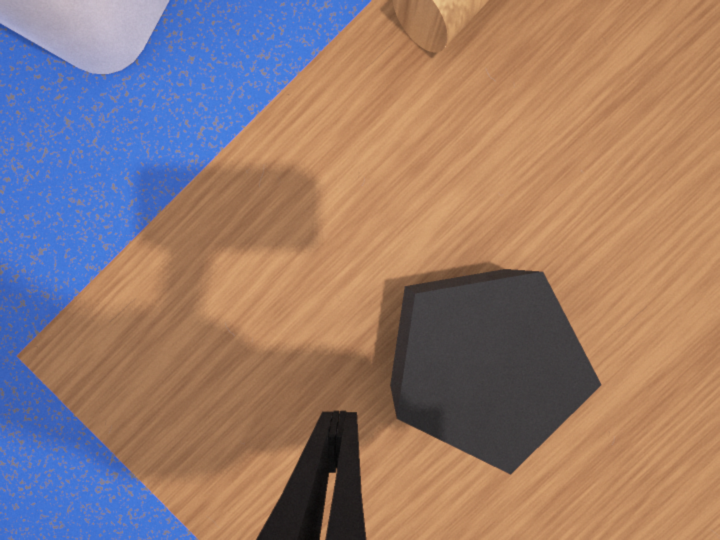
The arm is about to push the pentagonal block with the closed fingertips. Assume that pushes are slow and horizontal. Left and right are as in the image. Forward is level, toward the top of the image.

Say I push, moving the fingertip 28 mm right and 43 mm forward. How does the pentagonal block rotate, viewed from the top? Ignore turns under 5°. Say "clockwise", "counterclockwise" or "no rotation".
clockwise

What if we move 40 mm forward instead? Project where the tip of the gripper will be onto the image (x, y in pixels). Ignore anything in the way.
(339, 324)
